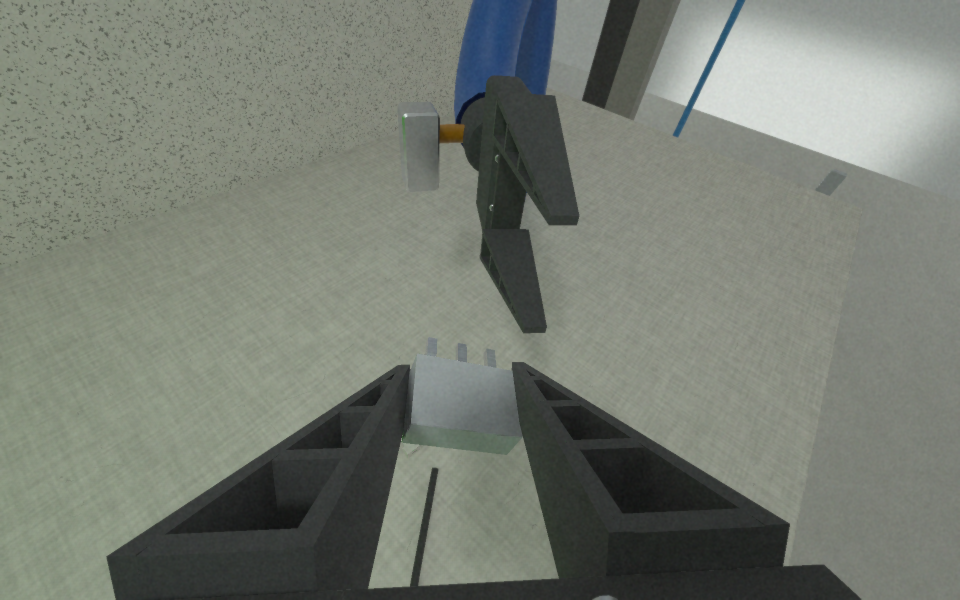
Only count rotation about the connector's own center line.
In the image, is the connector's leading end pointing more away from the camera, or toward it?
Away
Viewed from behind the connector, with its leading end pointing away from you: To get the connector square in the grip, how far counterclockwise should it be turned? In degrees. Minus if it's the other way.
19
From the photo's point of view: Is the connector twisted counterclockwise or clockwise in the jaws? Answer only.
Clockwise
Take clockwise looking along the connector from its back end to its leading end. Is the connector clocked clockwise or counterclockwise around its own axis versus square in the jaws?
Clockwise
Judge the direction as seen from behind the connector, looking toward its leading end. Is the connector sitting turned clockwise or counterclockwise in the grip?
Clockwise
